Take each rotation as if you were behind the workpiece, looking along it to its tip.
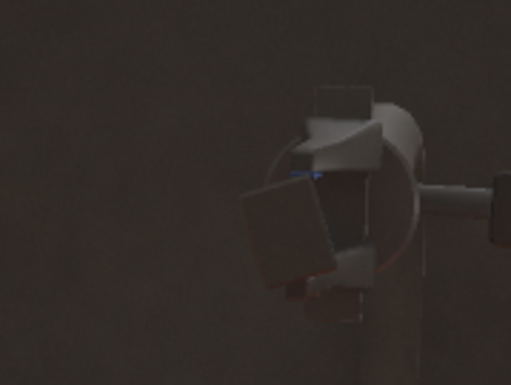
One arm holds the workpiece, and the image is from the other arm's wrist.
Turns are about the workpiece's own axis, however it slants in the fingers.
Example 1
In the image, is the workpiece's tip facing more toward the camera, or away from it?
Toward
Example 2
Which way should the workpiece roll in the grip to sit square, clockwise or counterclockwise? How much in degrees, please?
Counterclockwise, 20°
